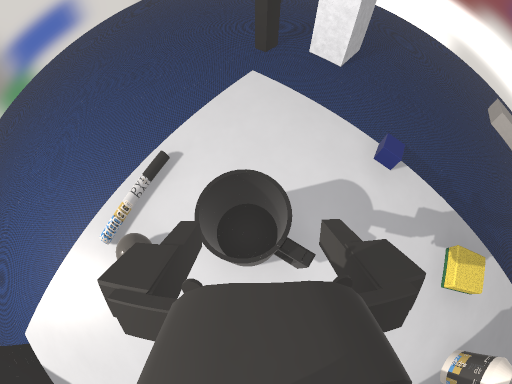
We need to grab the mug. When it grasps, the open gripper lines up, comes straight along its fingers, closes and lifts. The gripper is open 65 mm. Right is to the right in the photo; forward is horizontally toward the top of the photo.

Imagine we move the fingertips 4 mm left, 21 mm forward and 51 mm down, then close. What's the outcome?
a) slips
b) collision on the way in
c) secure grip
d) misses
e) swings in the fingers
b

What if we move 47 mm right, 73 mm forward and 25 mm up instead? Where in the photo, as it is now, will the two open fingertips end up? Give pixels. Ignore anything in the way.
[285, 98] and [381, 108]

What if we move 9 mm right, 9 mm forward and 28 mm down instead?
[224, 229] and [319, 227]
